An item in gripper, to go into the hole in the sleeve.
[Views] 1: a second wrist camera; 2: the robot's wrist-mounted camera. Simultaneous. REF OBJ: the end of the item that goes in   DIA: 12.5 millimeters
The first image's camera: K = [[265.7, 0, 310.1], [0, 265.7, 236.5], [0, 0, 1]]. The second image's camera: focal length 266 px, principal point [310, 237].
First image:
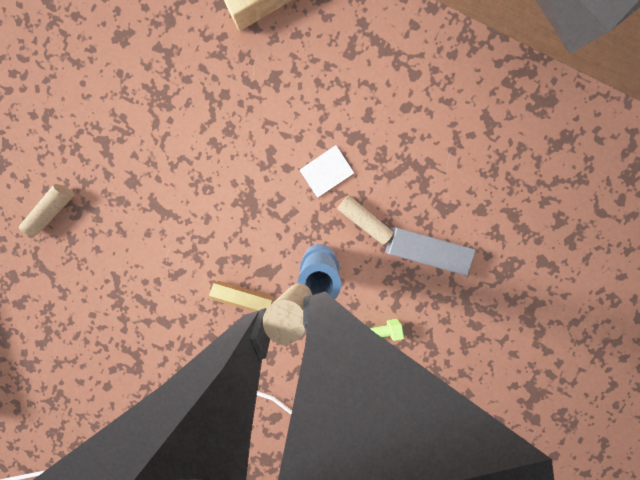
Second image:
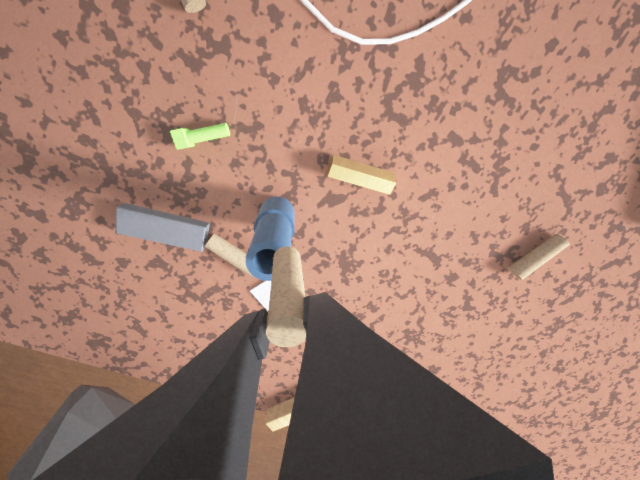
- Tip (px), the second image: [287, 257]
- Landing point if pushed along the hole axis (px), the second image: [287, 253]
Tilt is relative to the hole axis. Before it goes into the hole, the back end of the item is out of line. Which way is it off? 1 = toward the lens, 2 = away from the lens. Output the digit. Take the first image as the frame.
1
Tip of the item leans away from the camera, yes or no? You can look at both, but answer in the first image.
Yes
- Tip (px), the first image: [299, 296]
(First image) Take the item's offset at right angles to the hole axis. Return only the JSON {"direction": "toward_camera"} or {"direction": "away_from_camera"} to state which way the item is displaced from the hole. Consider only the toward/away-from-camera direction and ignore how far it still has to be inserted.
{"direction": "away_from_camera"}
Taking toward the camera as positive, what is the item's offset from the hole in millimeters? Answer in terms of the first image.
-5.6 mm
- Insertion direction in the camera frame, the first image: [0.04, -0.07, 1.00]
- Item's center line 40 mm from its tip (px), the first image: [285, 320]
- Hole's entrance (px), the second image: [268, 261]
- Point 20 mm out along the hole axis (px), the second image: [263, 285]
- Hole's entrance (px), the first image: [319, 284]
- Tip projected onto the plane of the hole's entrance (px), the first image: [300, 293]
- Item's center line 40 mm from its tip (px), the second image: [287, 327]
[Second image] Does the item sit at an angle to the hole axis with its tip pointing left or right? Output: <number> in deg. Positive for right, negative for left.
-2
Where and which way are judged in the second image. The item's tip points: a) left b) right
a
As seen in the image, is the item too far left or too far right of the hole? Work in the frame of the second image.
Too far right
